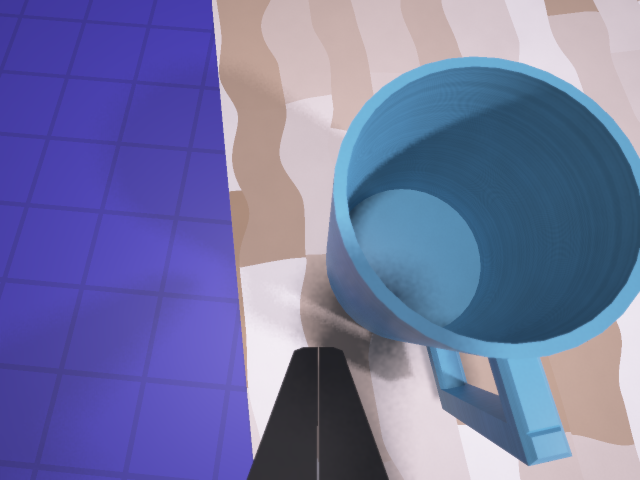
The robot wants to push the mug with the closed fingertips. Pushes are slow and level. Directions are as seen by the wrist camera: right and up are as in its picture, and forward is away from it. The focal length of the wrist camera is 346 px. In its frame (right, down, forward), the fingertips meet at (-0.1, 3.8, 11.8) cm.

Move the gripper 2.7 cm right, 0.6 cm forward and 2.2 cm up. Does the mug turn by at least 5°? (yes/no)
no

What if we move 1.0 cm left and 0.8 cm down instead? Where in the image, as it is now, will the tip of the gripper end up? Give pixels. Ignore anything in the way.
(290, 374)

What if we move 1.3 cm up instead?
(318, 311)
